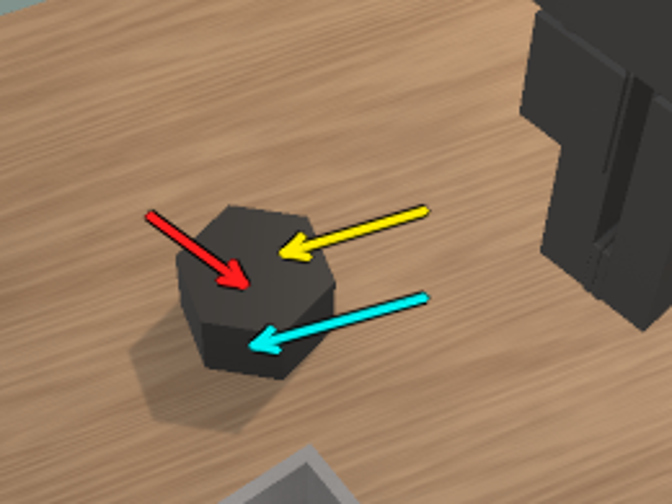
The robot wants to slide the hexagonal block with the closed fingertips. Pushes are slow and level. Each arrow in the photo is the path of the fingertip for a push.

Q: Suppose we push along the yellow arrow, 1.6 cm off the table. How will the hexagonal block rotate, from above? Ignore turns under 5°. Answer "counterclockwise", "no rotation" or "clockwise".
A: counterclockwise
